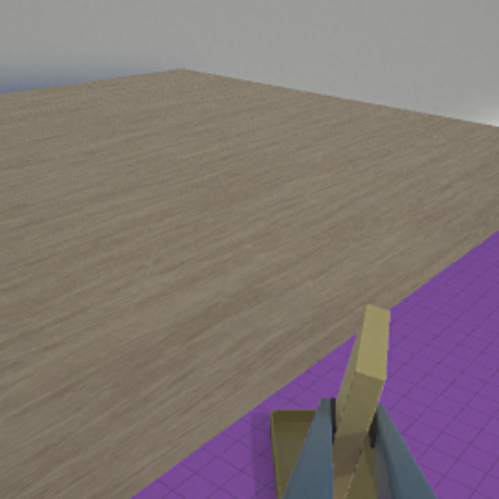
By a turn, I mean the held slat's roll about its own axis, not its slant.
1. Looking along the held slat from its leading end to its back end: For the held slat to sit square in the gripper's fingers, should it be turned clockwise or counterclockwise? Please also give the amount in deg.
Clockwise, 10 degrees
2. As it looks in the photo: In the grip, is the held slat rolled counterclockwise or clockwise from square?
Clockwise
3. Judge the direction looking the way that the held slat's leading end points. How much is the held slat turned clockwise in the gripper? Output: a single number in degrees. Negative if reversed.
10
